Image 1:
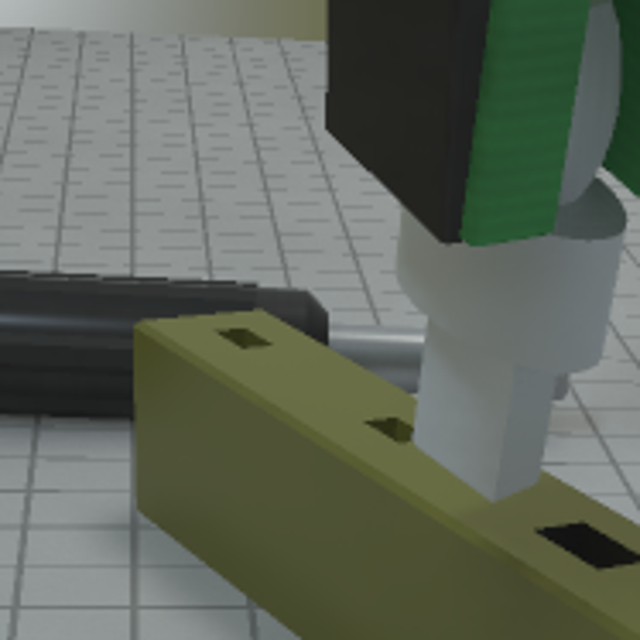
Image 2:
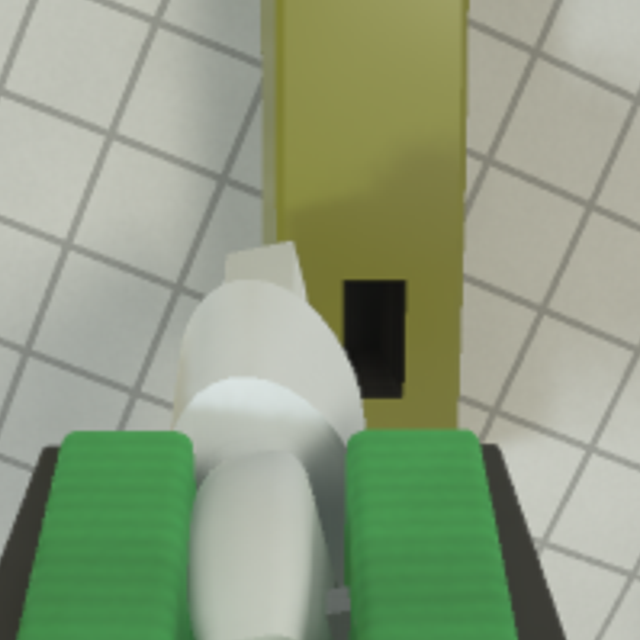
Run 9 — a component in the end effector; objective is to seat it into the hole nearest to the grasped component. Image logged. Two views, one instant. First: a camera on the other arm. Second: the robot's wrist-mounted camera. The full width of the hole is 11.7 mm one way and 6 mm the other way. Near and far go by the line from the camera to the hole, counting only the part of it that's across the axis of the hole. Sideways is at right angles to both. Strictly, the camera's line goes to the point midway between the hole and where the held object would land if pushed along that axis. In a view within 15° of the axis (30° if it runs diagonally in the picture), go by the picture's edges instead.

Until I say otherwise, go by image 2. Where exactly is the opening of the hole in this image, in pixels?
(374, 340)

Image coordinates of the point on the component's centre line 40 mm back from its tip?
(269, 619)

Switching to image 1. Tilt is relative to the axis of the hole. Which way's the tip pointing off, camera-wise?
Away from the camera.

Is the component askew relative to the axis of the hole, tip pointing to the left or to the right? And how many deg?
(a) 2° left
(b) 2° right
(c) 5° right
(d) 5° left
d

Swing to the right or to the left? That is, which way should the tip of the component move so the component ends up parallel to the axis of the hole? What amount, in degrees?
Right, 5°

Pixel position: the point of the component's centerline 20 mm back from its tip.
(502, 277)

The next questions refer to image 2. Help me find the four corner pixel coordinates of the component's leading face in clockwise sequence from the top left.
(229, 253), (291, 240), (318, 346), (258, 358)

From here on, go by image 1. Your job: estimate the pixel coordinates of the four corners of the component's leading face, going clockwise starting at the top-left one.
(414, 445), (457, 428), (535, 484), (492, 502)

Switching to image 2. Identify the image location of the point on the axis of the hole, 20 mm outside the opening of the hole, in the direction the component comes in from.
(407, 408)

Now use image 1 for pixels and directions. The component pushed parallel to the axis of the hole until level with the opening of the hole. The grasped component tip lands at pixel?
(471, 539)

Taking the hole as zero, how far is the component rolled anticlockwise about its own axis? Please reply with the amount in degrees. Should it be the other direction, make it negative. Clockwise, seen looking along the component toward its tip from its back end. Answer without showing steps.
13

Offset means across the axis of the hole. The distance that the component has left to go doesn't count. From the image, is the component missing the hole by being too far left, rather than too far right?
Yes

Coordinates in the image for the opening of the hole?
(590, 545)

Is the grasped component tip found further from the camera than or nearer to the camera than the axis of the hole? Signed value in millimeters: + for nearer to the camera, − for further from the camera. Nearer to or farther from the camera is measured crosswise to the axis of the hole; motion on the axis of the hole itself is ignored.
0

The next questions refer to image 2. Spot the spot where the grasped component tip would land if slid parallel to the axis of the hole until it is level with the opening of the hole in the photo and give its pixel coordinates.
(269, 281)

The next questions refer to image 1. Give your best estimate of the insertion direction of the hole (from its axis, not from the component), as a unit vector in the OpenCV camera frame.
[-0.07, 0.90, 0.44]

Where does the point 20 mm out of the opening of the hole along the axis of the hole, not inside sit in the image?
(605, 341)

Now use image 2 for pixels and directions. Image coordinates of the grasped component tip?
(274, 300)

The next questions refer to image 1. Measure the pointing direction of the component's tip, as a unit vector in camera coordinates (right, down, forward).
[-0.16, 0.74, 0.65]

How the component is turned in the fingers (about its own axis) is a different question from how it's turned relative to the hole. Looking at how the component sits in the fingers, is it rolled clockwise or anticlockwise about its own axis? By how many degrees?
Anticlockwise, 12°

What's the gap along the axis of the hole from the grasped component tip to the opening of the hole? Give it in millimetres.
7 mm

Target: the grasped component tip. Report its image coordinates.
(474, 465)

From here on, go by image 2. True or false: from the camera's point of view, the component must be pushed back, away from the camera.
True

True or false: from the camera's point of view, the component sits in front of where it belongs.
True
